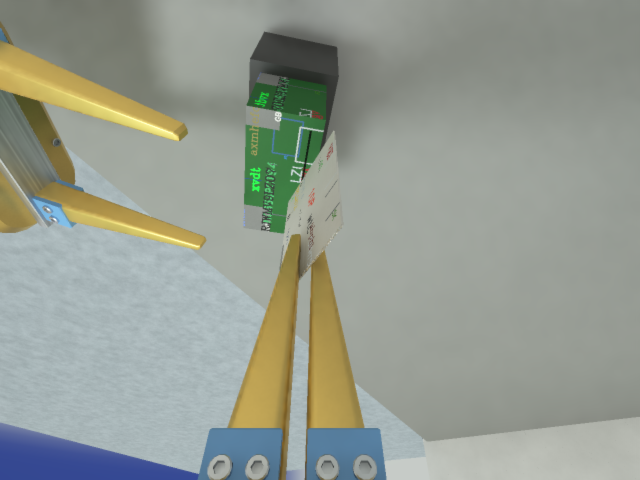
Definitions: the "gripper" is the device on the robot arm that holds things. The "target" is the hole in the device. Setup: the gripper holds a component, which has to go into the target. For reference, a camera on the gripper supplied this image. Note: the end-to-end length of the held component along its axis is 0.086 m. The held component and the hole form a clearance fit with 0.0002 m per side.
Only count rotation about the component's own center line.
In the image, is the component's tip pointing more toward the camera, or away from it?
Away
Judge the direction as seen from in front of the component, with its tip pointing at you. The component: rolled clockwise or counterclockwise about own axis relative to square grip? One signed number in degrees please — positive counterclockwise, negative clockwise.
31
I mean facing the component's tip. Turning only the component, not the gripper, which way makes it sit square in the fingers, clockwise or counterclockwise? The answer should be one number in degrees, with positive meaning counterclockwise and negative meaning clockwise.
-31
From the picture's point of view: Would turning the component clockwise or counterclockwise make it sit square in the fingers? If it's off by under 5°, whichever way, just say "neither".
Counterclockwise
